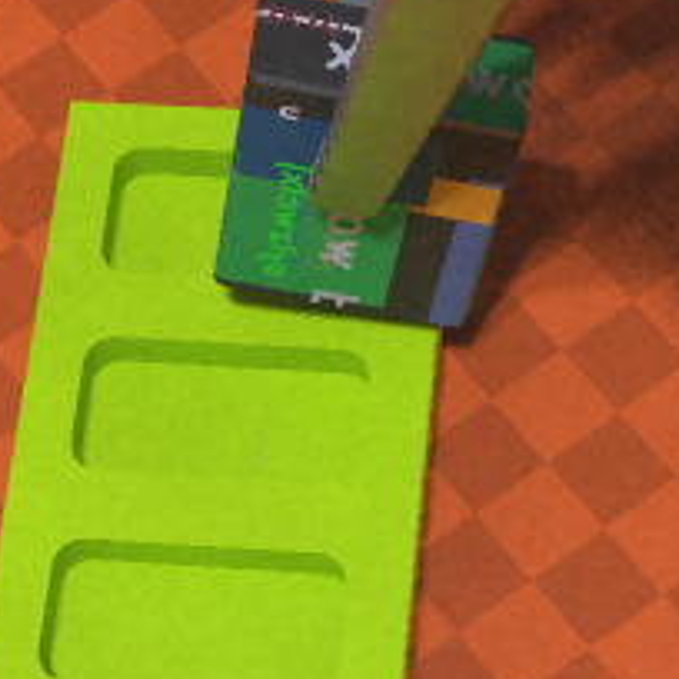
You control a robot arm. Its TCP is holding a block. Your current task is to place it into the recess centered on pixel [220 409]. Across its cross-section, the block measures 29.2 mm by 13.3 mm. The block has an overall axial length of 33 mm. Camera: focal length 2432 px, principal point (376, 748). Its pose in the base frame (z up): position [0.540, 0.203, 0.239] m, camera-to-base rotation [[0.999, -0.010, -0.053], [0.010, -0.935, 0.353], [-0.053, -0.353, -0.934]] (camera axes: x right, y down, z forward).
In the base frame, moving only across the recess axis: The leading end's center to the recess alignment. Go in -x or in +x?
-x

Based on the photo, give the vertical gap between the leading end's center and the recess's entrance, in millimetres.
3.8

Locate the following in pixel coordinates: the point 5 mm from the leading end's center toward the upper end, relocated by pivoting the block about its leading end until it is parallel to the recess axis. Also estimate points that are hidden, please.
(341, 241)

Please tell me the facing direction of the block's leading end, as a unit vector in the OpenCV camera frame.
[-0.17, 0.47, 0.86]

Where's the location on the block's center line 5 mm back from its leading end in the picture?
(350, 236)

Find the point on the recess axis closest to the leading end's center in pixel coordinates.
(216, 392)

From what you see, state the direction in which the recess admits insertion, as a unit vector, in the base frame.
[0.00, 0.00, -1.00]

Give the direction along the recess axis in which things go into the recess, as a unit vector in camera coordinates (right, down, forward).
[0.05, 0.35, 0.93]

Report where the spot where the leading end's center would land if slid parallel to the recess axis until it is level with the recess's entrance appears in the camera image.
(346, 283)

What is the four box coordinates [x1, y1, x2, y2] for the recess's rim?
[66, 335, 372, 486]

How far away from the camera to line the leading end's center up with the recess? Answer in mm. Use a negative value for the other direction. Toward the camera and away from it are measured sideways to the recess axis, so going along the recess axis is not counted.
-13.5

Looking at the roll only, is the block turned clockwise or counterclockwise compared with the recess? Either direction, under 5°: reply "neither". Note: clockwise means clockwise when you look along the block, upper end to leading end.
neither

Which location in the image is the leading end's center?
(344, 265)

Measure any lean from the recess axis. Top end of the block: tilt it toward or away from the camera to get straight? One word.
toward

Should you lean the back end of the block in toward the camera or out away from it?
toward

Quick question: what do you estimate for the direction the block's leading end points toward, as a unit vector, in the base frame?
[-0.22, -0.14, -0.97]
